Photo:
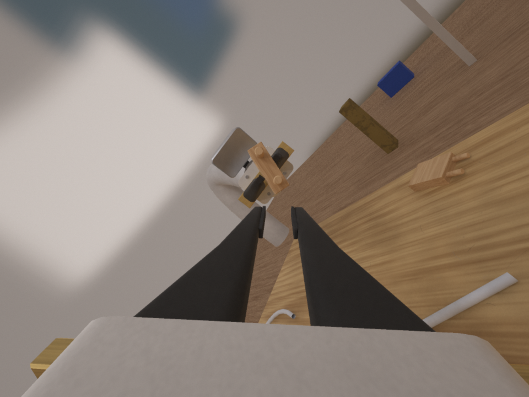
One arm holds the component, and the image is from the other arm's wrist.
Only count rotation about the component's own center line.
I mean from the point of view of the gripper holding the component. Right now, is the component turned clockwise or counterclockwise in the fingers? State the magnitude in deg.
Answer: counterclockwise, 19°
